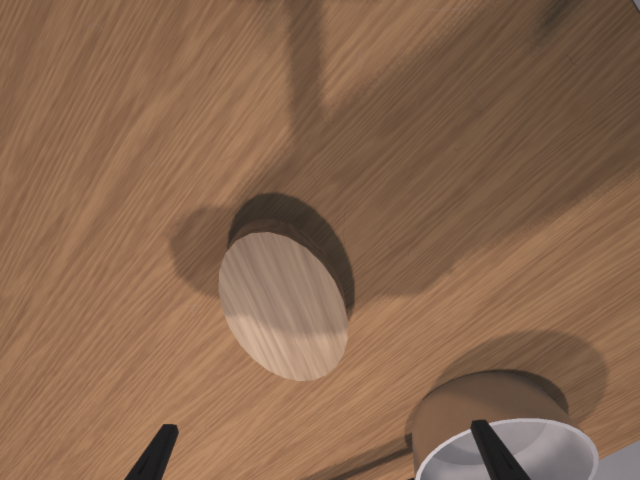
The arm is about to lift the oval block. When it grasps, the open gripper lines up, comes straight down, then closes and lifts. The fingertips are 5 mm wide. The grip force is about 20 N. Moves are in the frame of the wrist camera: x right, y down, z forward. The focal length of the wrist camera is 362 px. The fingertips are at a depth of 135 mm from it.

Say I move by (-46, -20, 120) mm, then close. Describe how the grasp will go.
A finger hits the oval block on the way in.

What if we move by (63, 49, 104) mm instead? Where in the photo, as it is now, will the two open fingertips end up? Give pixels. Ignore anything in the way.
(335, 419) and (500, 417)

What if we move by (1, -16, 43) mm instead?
(214, 349) and (435, 346)
